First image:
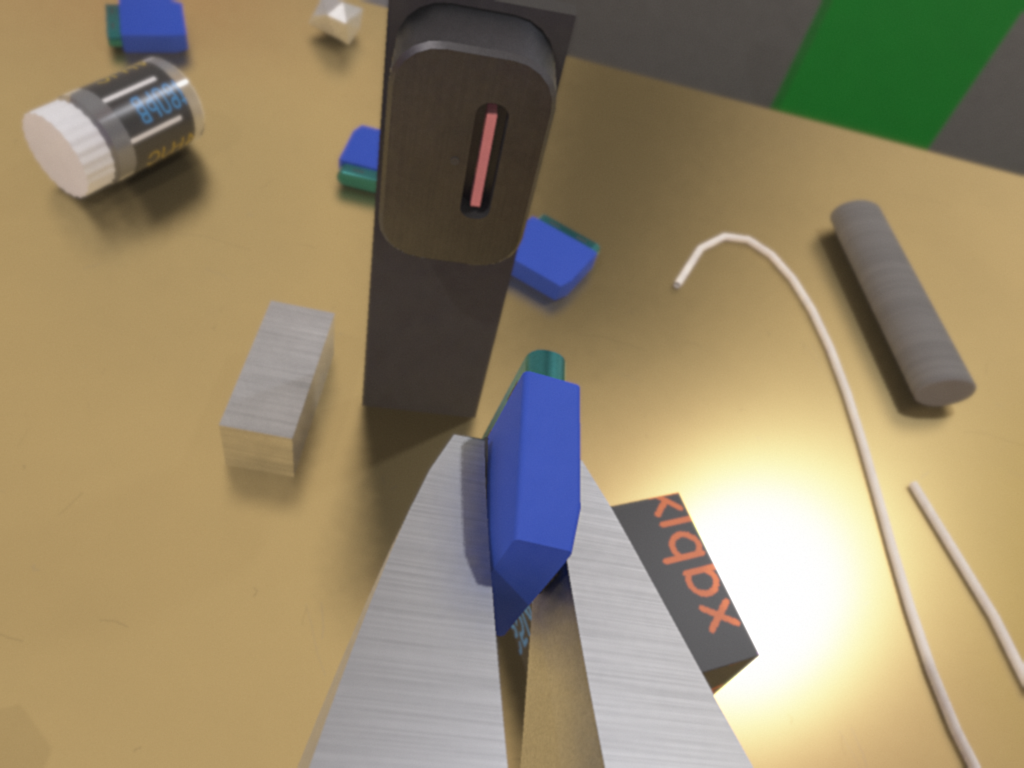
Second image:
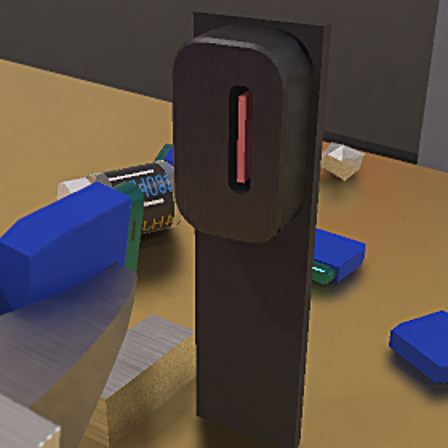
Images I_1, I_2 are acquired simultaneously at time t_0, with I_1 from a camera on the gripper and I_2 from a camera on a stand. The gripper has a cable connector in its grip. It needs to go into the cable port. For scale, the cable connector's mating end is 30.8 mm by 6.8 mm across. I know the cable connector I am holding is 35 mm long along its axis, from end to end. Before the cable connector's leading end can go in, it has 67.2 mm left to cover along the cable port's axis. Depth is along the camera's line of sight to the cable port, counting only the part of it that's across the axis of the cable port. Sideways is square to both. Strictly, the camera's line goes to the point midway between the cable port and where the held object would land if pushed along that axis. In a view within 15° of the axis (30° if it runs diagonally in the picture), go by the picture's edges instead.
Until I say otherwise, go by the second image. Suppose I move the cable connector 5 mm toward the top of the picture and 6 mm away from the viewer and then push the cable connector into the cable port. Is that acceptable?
No. Swing the cable connector's tail end 4° toward the bottom of the picture, pivoting on its leading end. Turn it 9° anticlockwise, as seen from its tail end. Then make that move, and push it straight in.
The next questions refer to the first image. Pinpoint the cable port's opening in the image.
[483, 164]
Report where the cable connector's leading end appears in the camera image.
[519, 407]
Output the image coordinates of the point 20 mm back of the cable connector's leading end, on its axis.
[513, 505]
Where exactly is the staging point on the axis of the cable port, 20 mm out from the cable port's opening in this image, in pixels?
[481, 222]
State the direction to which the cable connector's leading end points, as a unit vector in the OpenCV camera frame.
[0.05, -0.75, 0.66]
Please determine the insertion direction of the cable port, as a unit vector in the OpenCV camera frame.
[0.00, -0.78, 0.63]
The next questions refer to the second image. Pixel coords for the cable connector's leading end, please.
[126, 247]
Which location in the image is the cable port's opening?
[239, 141]
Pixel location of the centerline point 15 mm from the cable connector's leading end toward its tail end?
[80, 274]
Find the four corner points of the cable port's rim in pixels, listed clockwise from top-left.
[229, 83], [253, 87], [250, 196], [227, 191]
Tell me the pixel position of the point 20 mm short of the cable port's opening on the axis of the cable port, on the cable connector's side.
[203, 166]
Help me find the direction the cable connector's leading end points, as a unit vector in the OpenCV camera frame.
[0.58, -0.41, 0.70]
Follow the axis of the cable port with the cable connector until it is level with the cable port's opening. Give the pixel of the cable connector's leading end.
[265, 146]
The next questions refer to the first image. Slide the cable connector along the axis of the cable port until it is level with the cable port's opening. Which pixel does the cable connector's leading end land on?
[517, 170]
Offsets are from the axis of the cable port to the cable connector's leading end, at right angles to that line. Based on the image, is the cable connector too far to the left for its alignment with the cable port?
No
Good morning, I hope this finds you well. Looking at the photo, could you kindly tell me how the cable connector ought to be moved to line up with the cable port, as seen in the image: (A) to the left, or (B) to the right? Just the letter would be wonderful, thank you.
A
